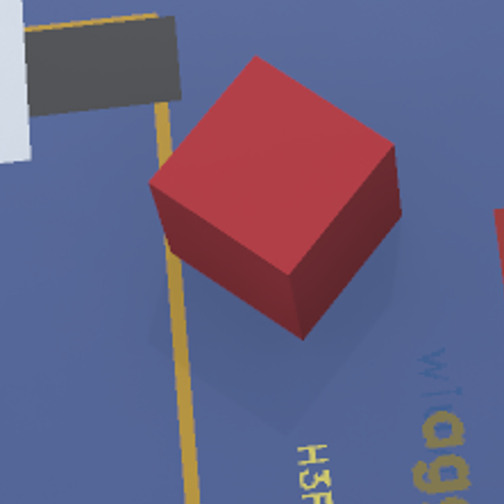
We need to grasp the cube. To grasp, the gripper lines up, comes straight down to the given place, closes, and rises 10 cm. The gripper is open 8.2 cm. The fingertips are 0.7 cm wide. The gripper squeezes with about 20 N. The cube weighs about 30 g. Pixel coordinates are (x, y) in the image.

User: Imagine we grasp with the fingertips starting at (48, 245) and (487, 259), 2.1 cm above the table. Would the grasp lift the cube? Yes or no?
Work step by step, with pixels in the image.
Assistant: Way in: clear.
The fingers overlap it by 1.2 cm from their tips.
They meet a corner or a slope.
That's too steep for friction to hold.
Answer: No
